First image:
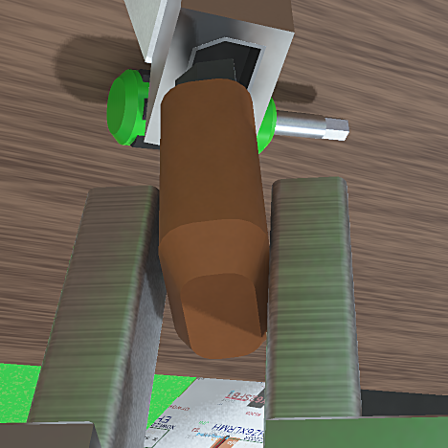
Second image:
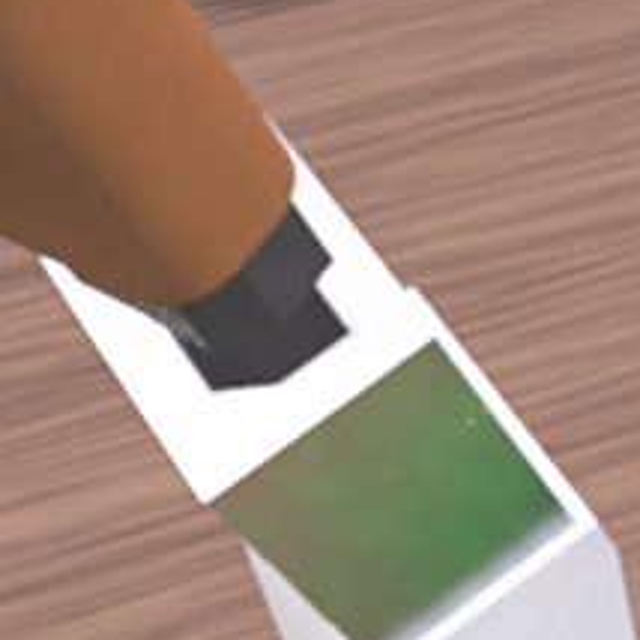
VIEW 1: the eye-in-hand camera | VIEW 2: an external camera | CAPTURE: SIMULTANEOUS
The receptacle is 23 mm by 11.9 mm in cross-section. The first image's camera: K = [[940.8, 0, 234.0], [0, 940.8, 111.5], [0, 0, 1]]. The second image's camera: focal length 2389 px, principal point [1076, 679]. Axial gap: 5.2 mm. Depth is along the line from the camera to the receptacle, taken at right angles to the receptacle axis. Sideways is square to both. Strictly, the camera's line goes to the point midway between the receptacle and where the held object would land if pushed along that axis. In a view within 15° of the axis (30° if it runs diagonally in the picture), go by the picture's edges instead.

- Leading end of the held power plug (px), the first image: [210, 108]
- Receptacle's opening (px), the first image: [216, 89]
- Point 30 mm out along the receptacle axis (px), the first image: [216, 192]
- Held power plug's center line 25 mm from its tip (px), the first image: [215, 196]
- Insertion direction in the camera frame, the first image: [-0.02, -0.61, 0.79]
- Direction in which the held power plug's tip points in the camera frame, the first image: [-0.05, -0.60, 0.79]
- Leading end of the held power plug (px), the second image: [193, 267]
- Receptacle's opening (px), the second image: [229, 291]
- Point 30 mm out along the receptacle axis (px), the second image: [16, 45]
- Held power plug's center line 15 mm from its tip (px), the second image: [93, 142]
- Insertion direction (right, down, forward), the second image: [0.19, 0.43, 0.88]
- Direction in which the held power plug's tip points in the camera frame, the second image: [0.17, 0.47, 0.87]
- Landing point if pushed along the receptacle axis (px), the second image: [226, 305]
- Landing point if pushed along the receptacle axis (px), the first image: [210, 92]
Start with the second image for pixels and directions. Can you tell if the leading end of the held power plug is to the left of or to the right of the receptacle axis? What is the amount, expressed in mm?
1 mm left
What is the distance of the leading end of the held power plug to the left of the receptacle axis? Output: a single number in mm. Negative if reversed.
1
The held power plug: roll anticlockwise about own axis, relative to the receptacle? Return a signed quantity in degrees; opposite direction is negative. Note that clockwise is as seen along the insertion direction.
21
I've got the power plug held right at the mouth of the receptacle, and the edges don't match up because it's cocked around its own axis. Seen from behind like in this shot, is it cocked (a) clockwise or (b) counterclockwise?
b
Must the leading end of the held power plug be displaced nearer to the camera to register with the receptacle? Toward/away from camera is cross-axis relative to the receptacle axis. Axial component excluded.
No
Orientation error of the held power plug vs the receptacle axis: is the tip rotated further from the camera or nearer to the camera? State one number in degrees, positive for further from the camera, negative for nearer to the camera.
-1
